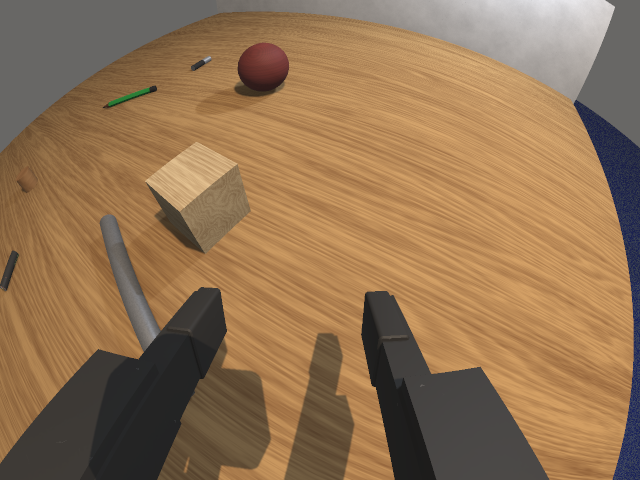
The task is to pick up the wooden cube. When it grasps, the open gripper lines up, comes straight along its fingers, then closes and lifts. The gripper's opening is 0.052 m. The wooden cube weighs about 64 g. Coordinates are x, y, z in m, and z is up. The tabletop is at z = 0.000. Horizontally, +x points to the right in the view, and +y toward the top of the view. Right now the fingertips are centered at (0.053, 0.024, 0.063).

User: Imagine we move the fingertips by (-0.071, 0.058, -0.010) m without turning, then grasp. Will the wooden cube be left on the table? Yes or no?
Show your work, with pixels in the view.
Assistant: Open fingertips: (136, 212) and (214, 210)
Their height above the table: 0.052 m
Way in: clear.
Between the pads: nothing. They close 0.007 m short of it.
Answer: Yes
